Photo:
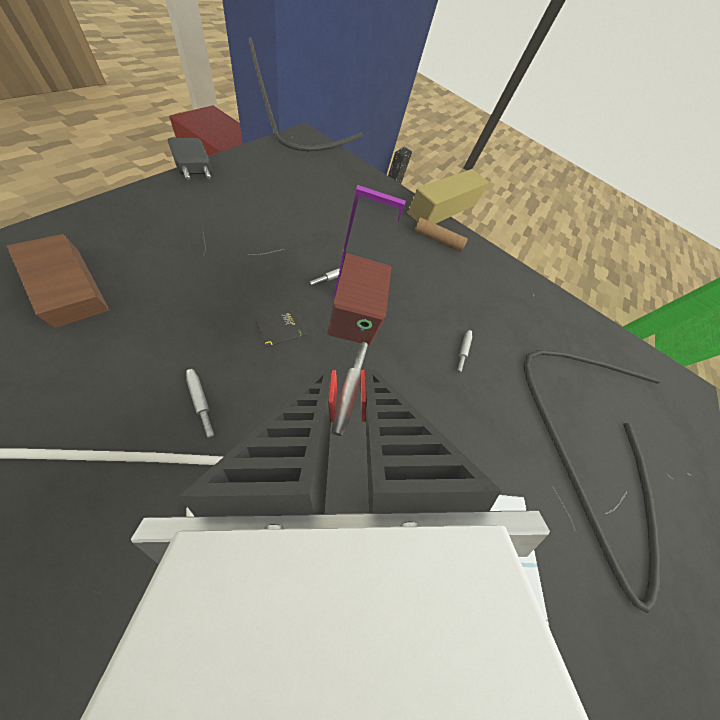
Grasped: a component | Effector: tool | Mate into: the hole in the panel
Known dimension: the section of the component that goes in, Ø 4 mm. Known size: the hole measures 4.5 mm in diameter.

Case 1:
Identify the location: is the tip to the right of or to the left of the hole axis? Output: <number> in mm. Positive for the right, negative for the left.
1.4
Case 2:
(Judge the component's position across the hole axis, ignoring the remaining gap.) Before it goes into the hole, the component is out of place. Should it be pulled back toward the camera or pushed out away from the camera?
Pulled back
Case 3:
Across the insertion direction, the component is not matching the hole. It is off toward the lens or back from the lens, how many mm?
Back from the lens, 13.7 mm.
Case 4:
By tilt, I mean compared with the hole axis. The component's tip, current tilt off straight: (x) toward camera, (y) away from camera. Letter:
y
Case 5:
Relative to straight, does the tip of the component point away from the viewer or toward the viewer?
away
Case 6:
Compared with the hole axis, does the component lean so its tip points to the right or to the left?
right
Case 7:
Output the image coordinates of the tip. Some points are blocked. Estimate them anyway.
(364, 343)
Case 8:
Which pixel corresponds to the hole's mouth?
(364, 324)
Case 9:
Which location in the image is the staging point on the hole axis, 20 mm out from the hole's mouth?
(358, 359)
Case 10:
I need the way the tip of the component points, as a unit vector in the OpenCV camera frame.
[0.25, -0.82, 0.51]
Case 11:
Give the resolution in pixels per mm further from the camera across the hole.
1.2
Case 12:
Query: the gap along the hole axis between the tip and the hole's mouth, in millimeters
2.4 mm
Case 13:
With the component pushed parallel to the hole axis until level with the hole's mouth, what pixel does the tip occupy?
(364, 339)
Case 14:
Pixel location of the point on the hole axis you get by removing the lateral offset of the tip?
(363, 328)
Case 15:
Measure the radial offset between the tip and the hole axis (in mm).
13.8 mm
